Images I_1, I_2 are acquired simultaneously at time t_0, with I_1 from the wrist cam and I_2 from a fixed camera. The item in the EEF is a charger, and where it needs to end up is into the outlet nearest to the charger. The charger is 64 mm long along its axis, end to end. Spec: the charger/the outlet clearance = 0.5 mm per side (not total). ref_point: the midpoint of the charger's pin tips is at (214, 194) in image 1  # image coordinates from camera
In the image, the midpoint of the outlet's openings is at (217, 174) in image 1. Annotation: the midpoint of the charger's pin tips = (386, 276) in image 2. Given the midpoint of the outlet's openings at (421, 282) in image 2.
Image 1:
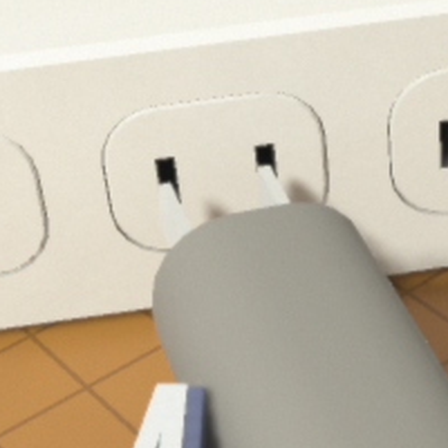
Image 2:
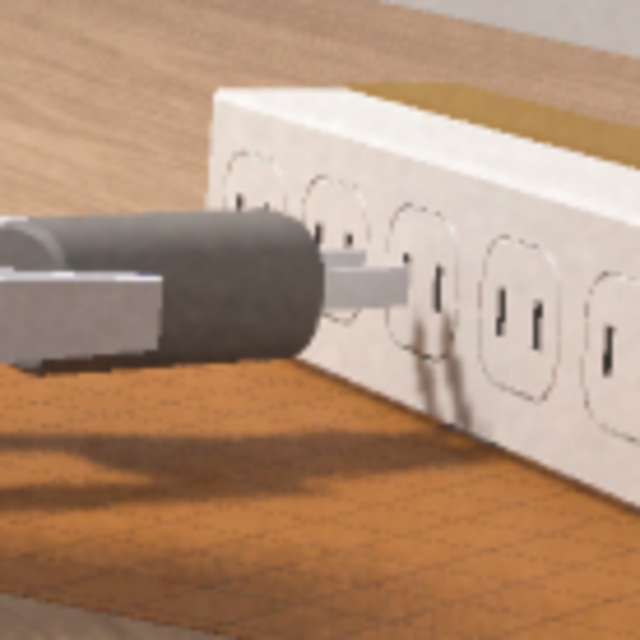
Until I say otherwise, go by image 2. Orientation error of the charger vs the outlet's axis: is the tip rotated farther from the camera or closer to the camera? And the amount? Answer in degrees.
farther, 11°

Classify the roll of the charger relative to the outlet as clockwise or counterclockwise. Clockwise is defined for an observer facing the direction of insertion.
clockwise

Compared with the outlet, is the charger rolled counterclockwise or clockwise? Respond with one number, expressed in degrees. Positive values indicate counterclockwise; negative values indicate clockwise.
-4

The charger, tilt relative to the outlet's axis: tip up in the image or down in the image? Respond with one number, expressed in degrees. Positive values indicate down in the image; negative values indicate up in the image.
-2

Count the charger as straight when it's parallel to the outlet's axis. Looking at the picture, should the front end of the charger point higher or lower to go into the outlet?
lower

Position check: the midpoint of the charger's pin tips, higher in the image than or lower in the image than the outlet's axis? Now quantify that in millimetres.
higher, 1 mm

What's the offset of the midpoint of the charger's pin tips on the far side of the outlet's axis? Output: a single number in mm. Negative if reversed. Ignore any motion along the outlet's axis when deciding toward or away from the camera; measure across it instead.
+1

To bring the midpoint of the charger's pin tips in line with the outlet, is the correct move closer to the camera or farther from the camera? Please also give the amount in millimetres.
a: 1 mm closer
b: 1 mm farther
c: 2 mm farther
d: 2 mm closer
a
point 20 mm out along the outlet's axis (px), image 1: (231, 269)
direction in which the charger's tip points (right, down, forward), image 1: [-0.31, -0.52, 0.80]
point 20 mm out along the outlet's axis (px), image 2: (301, 285)
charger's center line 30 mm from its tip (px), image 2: (220, 286)
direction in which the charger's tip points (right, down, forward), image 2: [0.73, 0.05, 0.68]
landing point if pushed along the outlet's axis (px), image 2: (419, 275)
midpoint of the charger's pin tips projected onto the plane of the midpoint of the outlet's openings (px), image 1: (210, 169)
